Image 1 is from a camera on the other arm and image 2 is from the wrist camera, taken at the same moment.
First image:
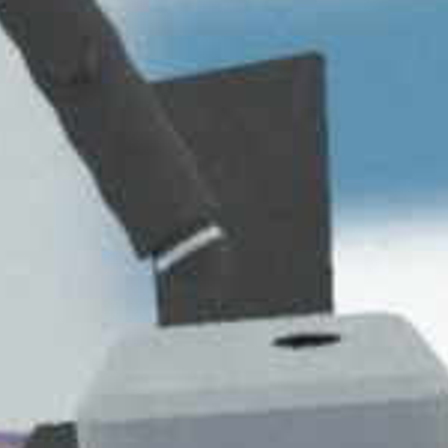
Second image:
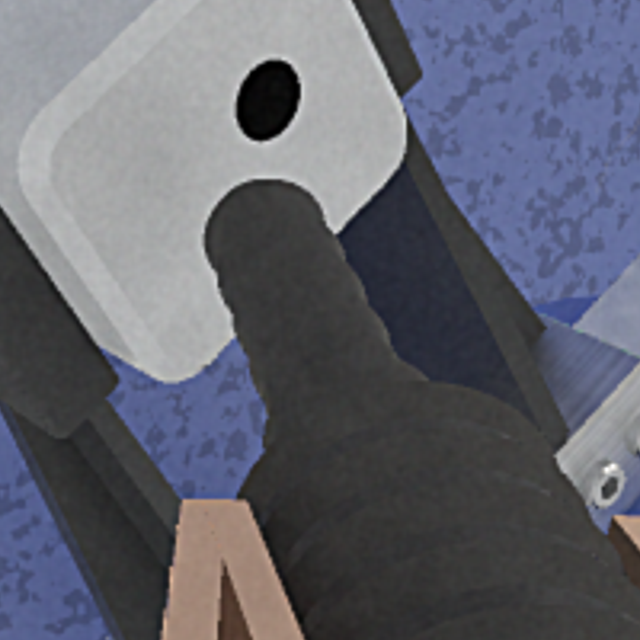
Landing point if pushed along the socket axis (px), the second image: (204, 184)
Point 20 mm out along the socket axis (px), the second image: (447, 163)
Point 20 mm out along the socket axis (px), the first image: (294, 124)

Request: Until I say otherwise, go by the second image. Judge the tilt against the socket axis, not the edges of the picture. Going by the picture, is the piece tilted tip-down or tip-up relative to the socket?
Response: tip-up
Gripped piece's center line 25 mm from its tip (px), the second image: (318, 356)
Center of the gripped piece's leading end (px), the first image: (212, 290)
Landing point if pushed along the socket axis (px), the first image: (217, 350)
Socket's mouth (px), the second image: (268, 100)
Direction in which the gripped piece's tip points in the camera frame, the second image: [-0.05, -0.46, 0.89]
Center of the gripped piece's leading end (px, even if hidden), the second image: (250, 204)

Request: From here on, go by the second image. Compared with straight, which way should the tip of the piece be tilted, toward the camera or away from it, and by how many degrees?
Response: Toward the camera, 25°

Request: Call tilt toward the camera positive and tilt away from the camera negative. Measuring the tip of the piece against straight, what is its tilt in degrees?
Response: -25°
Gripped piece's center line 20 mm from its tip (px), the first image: (103, 105)
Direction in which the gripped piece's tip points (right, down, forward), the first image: [0.51, 0.86, 0.03]
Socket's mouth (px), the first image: (306, 340)

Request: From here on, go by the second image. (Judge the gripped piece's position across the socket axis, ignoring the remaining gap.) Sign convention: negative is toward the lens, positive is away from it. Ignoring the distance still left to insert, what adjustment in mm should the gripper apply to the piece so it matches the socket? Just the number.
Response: 3.1

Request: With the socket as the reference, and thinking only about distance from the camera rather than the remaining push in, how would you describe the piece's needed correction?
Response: Further from the camera

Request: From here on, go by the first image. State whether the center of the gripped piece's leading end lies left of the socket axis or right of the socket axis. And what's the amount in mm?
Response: 8.6 mm left

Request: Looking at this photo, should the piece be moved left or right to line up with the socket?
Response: It should be moved right.
